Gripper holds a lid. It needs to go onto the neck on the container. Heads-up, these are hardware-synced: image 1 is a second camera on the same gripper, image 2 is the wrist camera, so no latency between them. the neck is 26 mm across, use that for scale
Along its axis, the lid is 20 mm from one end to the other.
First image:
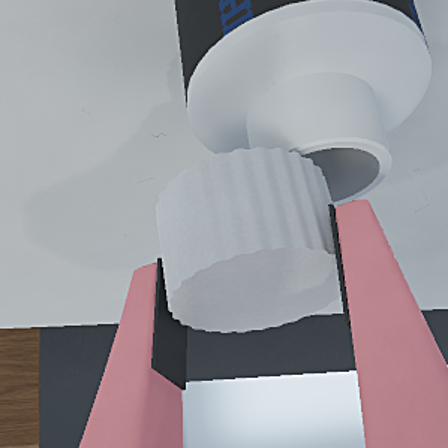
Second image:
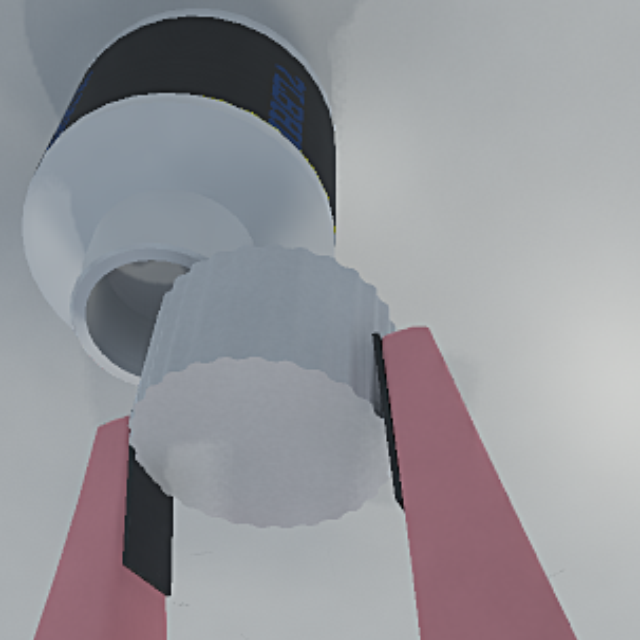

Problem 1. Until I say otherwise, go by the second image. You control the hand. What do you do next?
Swing the lid's rear end 6 degrees closer to the camera, pivoting on its leading end. Move the lid 16.0 mm left and 2.8 mm farther from the camera. Then slide it straight on.
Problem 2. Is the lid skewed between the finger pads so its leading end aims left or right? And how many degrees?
Right, 5 degrees
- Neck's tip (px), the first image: (323, 179)
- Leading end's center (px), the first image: (240, 202)
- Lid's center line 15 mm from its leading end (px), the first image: (255, 271)
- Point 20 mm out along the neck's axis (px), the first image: (343, 275)
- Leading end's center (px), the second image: (274, 340)
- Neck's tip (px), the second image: (160, 324)
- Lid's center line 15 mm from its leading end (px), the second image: (263, 422)
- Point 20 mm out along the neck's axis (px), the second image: (136, 422)
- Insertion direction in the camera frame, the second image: [0.11, -0.69, 0.72]
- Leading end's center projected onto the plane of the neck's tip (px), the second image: (275, 327)
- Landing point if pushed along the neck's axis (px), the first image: (239, 189)
